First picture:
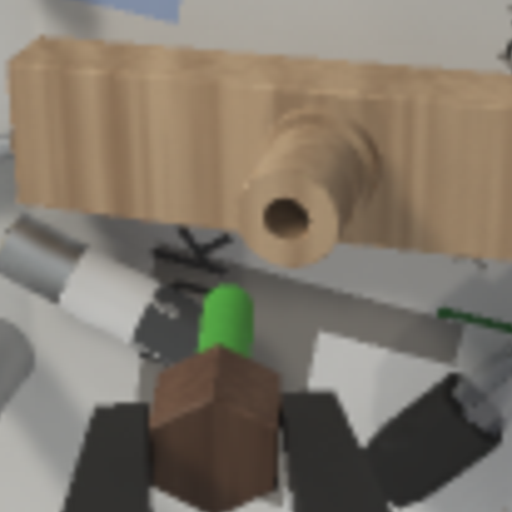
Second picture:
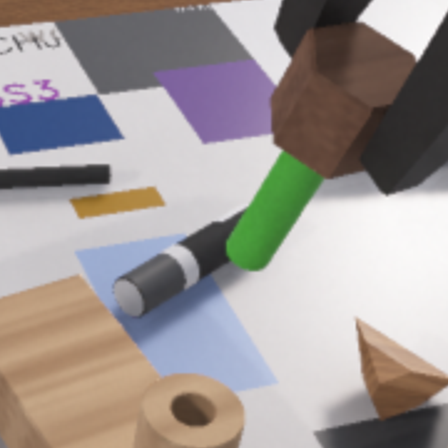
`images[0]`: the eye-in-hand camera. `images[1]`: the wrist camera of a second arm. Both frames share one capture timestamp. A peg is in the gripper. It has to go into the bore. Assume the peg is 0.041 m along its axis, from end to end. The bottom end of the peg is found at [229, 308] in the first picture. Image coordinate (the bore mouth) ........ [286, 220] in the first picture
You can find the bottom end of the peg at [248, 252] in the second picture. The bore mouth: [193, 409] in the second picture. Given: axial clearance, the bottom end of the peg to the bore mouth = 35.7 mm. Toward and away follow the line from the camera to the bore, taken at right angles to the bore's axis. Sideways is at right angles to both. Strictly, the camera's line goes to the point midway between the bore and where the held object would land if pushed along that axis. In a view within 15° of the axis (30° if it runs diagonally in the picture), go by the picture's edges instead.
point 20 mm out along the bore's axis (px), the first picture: [252, 275]
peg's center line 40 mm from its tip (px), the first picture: [214, 454]
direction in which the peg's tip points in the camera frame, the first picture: [0.06, -0.24, 0.97]
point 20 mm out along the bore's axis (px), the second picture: [211, 325]
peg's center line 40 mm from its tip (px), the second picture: [362, 70]
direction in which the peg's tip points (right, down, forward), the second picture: [-0.23, 0.58, 0.78]
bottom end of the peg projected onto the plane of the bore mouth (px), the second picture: [211, 408]
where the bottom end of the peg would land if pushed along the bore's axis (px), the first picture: [293, 204]
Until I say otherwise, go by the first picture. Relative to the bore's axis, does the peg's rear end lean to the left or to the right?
right
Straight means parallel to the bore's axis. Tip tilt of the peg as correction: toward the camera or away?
As correction, the tip should be tilted 10.7° toward the camera.
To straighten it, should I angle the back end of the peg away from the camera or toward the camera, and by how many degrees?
Away from the camera, 10.7 degrees
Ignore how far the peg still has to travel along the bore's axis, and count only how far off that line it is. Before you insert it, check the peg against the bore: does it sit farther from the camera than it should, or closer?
Closer
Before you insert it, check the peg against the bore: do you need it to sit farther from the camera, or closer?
Farther
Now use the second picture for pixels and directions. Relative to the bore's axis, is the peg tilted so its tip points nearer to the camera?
no
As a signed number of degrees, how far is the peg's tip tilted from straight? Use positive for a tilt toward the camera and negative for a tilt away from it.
-8.6°
